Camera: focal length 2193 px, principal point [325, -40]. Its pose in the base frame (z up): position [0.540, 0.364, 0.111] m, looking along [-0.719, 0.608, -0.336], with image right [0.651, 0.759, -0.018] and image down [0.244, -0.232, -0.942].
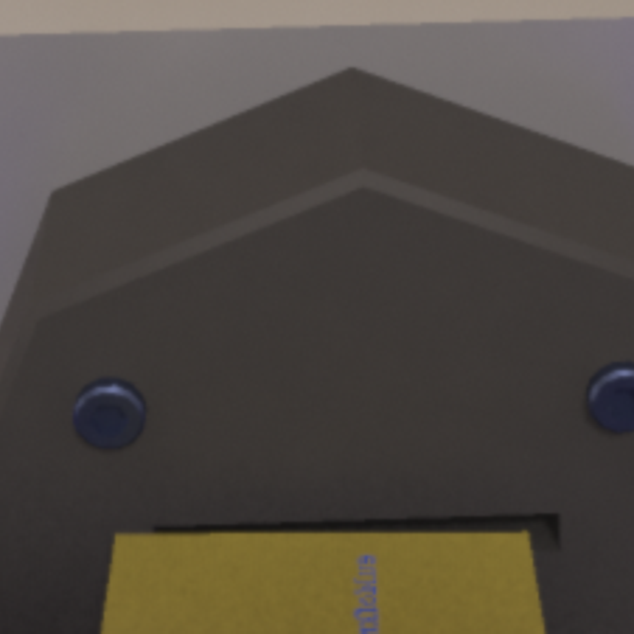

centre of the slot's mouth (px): [357, 538]
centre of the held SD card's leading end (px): [322, 546]
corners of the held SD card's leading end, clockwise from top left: [116, 532], [527, 530], [526, 561], [117, 563]
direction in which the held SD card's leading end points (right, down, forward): [-0.01, -0.32, 0.95]
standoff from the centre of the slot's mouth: 0.0039 m
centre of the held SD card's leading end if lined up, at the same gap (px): [359, 577]
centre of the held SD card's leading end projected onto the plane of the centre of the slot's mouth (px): [320, 508]
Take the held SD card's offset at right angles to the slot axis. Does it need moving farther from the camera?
Yes.
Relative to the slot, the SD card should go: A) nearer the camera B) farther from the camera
B
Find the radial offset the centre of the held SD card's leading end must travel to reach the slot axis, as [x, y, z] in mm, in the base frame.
[1.4, 1.7, -2.2]
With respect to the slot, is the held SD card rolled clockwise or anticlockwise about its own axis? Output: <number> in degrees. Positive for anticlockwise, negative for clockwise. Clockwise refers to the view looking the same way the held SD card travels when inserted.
-1.1
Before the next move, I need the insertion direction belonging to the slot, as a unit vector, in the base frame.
[-0.78, 0.63, 0.00]
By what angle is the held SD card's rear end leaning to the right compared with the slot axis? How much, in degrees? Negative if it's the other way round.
-1.2
